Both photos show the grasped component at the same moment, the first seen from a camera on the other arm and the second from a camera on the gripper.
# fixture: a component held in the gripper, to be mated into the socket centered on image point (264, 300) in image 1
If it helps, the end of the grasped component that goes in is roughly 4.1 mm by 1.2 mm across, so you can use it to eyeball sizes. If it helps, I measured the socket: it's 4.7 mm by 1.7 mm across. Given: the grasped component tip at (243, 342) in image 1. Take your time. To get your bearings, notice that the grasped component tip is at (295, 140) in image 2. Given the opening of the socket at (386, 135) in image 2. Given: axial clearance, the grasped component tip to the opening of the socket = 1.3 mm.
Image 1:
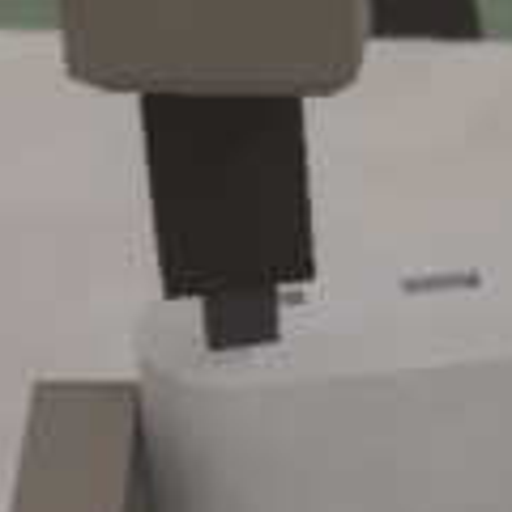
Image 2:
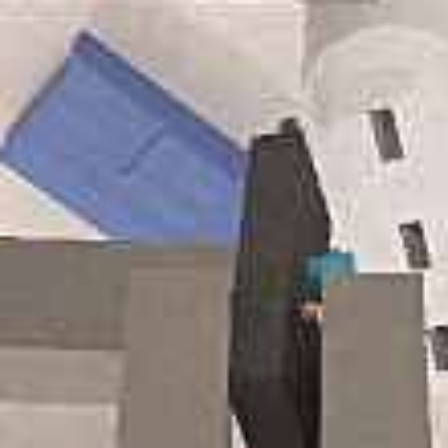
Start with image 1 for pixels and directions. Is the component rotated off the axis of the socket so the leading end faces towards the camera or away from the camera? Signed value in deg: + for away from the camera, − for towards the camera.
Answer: +1

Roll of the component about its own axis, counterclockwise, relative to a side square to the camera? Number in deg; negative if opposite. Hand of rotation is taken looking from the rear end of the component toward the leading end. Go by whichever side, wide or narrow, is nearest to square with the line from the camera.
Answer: +5

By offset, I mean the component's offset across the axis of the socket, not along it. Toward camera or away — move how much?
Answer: 6.4 mm away from the camera.

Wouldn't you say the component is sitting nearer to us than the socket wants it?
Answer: Yes

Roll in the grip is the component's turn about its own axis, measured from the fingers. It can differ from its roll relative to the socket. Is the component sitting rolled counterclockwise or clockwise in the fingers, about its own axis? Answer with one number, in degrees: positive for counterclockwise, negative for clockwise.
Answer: +16
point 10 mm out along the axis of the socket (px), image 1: (254, 151)
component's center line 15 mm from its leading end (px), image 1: (221, 109)
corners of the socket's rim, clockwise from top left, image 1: (223, 297), (302, 289), (306, 304), (226, 312)
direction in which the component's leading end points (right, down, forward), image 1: [0.03, 0.78, 0.63]
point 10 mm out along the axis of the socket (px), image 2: (386, 223)
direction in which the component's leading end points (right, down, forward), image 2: [0.04, -0.69, 0.72]
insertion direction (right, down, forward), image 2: [0.02, -0.70, 0.72]
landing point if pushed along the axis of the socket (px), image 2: (295, 129)
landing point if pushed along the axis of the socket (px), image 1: (244, 361)
